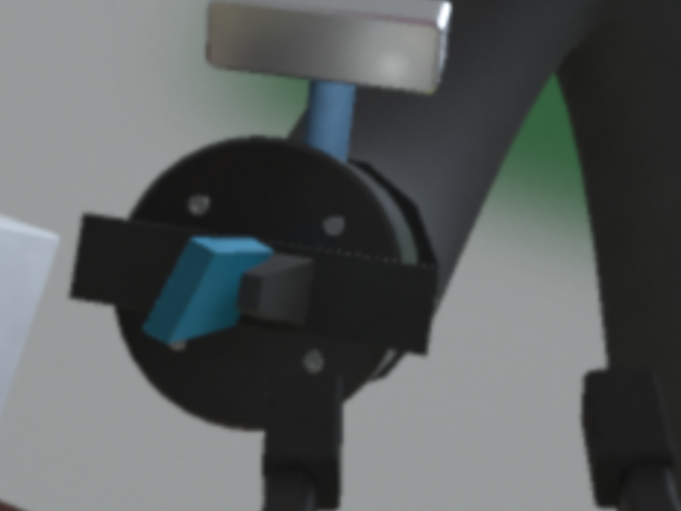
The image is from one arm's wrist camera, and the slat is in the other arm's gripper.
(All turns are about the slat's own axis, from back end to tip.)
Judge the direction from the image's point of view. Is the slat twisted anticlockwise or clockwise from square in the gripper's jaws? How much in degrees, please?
clockwise, 19°

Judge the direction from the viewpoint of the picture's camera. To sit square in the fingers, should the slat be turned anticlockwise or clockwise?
anticlockwise

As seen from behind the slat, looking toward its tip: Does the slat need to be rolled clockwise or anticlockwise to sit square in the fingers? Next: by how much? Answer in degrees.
clockwise, 19°
